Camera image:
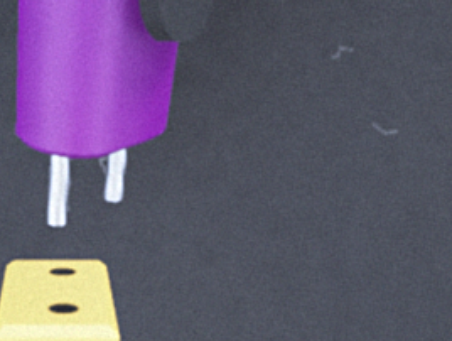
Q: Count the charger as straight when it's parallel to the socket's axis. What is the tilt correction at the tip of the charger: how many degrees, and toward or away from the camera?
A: 10.6° toward the camera
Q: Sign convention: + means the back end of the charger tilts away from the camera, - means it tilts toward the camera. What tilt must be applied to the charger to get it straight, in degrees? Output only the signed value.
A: +10.6
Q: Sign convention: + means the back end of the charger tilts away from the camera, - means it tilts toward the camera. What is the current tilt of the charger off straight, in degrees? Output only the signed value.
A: -10.6
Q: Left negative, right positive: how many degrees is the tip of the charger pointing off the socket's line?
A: -3.3°
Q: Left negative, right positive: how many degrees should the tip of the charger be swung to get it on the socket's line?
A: 3.3°
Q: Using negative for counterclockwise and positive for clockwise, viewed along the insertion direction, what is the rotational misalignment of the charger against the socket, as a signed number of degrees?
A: +42.5°
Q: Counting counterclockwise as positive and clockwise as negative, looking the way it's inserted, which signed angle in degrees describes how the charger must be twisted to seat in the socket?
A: 42.5°
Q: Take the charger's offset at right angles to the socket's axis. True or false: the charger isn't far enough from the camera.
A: False
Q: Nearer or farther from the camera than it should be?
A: farther
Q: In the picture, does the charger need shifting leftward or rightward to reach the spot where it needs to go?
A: It needs shifting leftward.
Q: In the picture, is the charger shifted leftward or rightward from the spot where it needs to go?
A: It's shifted rightward.
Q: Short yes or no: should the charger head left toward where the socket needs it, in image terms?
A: Yes
